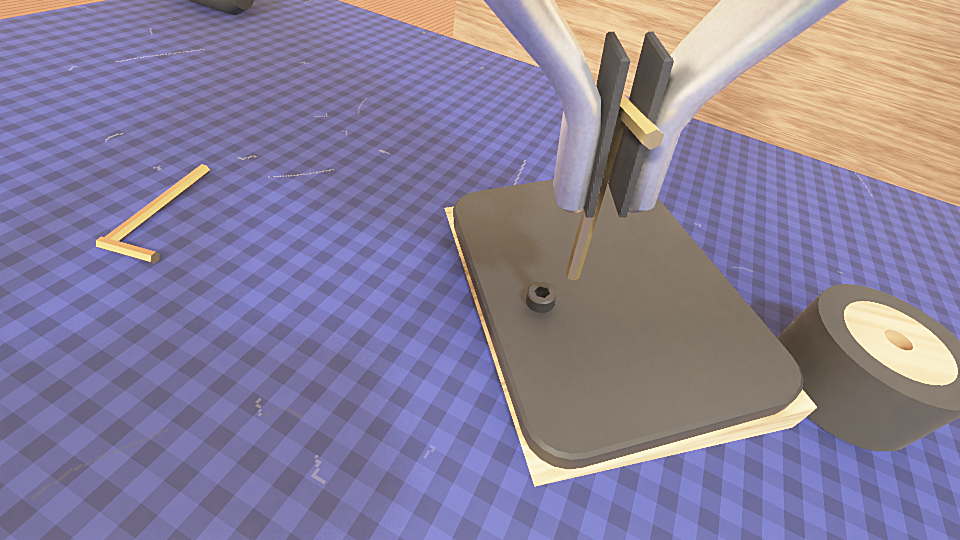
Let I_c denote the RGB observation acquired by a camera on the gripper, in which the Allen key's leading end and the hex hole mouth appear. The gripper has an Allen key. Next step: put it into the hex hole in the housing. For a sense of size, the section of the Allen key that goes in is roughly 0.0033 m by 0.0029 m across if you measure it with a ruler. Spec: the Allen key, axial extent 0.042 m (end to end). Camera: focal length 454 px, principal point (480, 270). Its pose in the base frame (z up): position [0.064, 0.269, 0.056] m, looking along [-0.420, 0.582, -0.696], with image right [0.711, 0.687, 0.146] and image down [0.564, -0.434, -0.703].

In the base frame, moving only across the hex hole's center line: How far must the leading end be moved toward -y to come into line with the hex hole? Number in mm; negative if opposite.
1

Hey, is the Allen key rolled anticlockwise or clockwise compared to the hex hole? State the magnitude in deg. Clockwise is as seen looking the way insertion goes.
7.9° clockwise

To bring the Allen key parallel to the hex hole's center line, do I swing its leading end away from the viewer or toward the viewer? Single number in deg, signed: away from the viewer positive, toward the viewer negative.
7.6

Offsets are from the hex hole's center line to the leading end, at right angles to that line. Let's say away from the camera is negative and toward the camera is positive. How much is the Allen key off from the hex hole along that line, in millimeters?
+3 mm

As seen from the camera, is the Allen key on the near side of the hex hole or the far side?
near

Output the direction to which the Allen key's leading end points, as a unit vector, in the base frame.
[0.10, -0.01, -1.00]

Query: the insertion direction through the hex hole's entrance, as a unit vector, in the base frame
[0.08, 0.13, -0.99]

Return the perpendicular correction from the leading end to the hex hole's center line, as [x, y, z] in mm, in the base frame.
[-7.1, -0.5, -0.6]

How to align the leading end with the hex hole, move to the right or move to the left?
Left
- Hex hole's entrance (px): (541, 291)
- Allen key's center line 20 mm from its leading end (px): (592, 203)
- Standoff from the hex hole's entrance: 11 mm
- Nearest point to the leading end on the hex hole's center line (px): (546, 262)
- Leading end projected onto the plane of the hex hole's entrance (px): (565, 305)
